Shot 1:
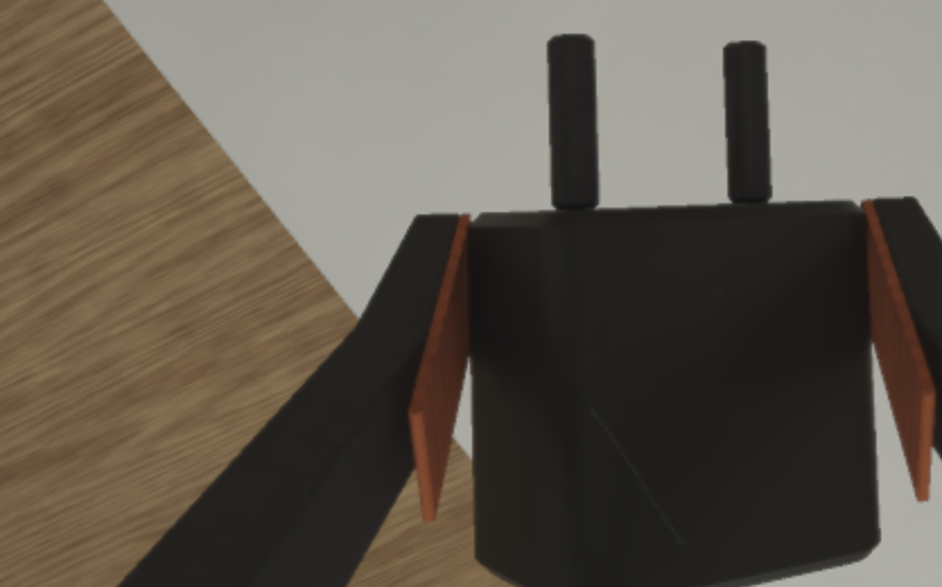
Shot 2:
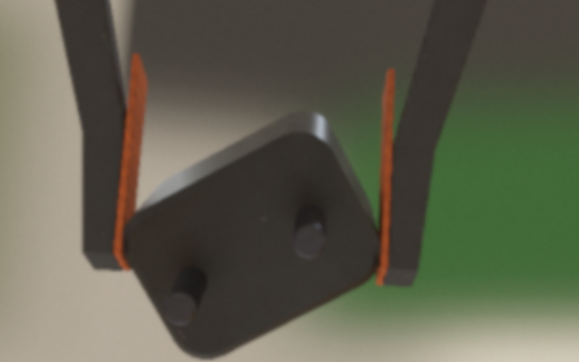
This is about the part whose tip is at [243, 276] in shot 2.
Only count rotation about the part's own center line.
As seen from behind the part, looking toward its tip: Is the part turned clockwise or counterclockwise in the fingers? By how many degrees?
clockwise, 31°

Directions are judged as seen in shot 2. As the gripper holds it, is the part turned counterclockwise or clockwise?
counterclockwise

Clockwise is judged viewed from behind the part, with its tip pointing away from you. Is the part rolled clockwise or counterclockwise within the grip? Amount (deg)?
clockwise, 31°

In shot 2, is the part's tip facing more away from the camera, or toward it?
toward

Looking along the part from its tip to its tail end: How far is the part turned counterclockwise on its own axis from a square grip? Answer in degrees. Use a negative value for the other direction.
+31
